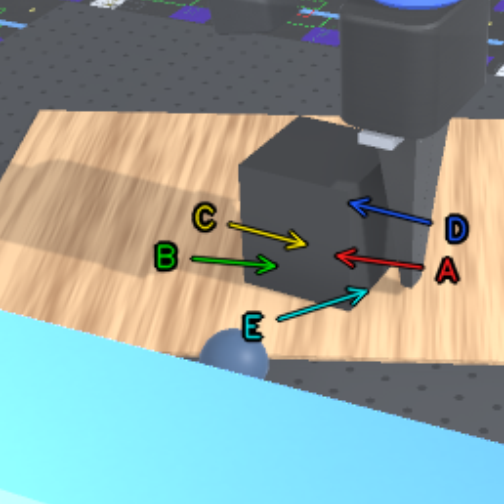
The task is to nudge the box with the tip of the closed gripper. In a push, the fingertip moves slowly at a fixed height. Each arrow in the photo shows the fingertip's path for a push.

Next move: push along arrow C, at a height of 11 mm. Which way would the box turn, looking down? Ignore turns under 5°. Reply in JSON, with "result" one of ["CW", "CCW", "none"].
{"result": "none"}
